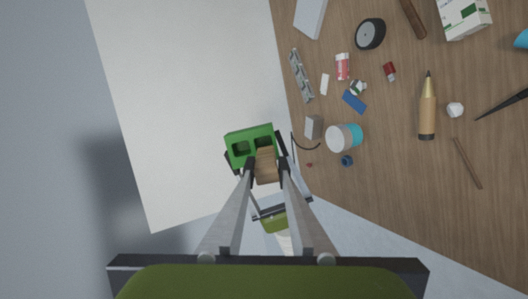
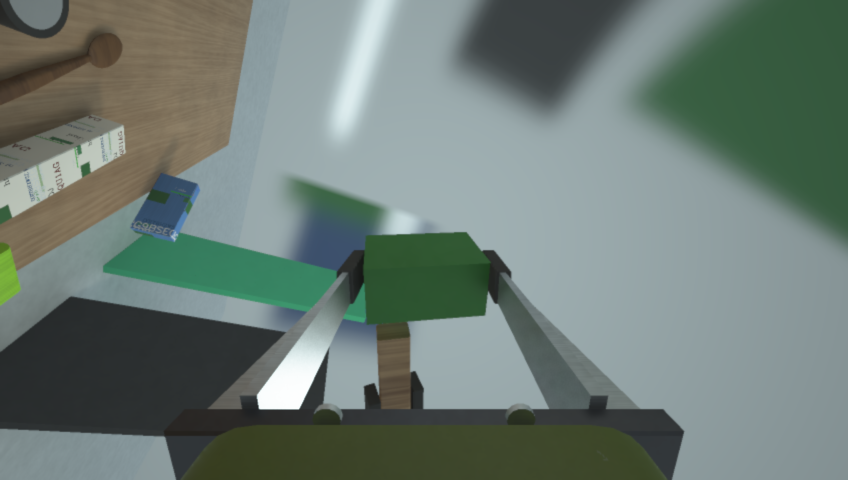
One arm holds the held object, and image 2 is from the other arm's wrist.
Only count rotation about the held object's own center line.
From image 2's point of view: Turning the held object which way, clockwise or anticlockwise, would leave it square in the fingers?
anticlockwise
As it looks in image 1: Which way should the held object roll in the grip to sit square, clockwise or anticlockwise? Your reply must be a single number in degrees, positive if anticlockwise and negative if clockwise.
-12
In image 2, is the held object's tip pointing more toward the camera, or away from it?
toward
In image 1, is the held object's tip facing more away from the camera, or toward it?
away
